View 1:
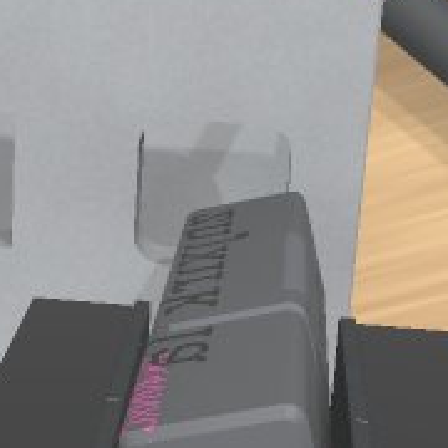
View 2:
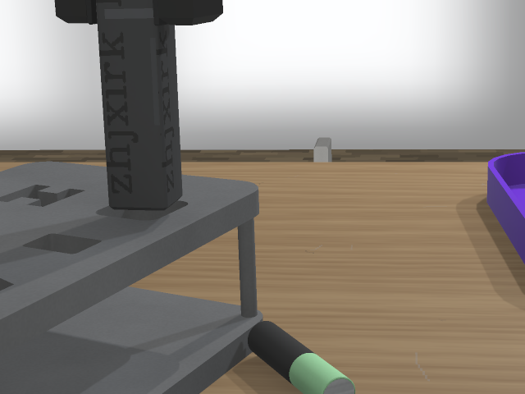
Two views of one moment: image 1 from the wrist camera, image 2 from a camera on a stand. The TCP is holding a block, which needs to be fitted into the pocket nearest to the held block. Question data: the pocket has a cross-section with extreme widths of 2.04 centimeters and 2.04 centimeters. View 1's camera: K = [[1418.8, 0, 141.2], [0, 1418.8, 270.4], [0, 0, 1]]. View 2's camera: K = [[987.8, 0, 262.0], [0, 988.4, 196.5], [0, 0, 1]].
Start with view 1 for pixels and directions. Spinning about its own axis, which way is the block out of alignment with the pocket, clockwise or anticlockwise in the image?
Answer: It's out anticlockwise.
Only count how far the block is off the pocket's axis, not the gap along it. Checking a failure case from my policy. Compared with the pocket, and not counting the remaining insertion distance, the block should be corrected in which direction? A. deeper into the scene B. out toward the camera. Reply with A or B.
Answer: B
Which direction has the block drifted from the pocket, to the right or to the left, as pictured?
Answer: It has drifted to the right.
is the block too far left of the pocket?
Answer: no
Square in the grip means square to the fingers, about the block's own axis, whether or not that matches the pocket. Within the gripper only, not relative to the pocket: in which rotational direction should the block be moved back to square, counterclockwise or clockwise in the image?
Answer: Clockwise
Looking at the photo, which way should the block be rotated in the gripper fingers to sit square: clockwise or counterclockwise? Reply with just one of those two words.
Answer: clockwise
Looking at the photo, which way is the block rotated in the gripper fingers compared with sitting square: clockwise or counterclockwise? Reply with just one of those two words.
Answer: counterclockwise
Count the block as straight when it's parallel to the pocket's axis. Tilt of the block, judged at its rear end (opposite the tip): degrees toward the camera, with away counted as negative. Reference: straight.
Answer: 2°
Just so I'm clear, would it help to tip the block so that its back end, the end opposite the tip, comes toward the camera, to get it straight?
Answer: No
